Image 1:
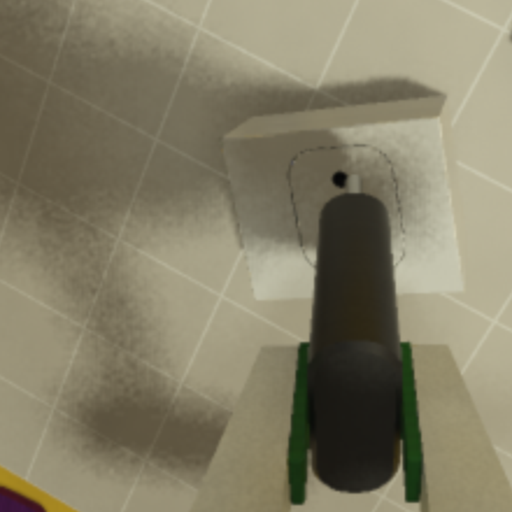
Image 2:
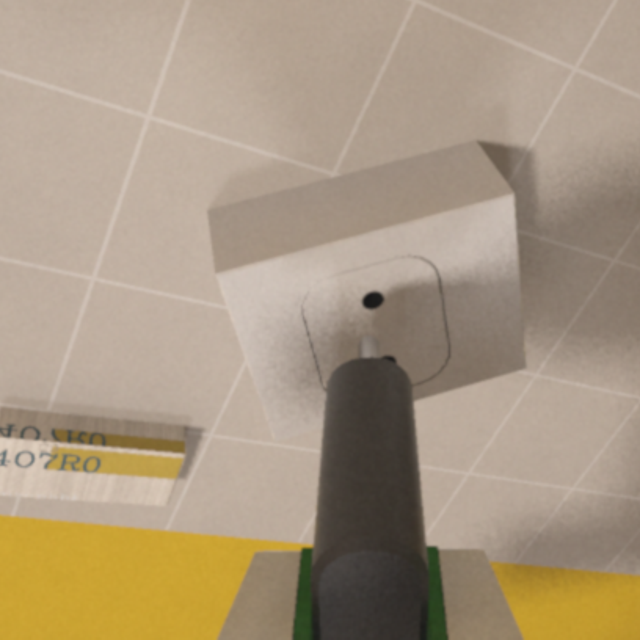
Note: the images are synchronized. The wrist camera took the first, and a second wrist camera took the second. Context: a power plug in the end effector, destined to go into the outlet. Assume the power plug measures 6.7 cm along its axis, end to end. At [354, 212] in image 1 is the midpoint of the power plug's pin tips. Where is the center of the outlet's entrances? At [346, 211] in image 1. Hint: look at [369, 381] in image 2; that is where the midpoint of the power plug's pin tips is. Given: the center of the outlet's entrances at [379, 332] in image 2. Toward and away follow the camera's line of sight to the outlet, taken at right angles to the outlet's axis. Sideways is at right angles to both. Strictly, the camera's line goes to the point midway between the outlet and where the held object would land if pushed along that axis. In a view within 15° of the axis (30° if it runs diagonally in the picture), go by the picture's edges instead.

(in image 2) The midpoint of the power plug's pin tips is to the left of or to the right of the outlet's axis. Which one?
Left
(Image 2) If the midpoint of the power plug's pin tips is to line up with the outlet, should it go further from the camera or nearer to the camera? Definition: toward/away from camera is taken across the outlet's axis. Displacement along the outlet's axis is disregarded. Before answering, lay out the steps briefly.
Image 2: tip at [369, 381], outlet at [379, 332]
Image 1: tip at [354, 212], outlet at [346, 211]
Let g be the gap along the axis, d the offset away from image 2's camera, and s the offset to the right in image 2
s ≈ -5.6 mm
In image 2 it looks 9.0 mm out along the axis: 0.67 g + 0.74 d + 0.02 s = 9.0
In image 1 it looks -1.0 mm out along the axis: 0.45 g - 0.65 d + 0.61 s = -1.0
Solving: g = 10.0 mm, d = 3.2 mm
Answer: Nearer
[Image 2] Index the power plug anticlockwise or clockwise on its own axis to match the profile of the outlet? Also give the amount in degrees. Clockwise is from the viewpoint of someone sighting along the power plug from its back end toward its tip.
Anticlockwise, 11°
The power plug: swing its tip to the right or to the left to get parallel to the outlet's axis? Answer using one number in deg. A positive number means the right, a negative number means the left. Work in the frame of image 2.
-10
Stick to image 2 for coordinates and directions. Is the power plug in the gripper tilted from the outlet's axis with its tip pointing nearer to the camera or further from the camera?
Further
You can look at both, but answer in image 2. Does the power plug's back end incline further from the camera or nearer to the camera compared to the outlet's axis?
Nearer
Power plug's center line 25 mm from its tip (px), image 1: [354, 272]
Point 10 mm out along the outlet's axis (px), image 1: [337, 226]
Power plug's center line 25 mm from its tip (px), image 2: [369, 456]
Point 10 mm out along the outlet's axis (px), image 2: [390, 362]
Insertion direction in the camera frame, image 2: [-0.24, -0.56, 0.79]
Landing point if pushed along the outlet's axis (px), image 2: [359, 351]
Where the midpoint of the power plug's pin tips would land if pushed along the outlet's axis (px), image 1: [362, 197]
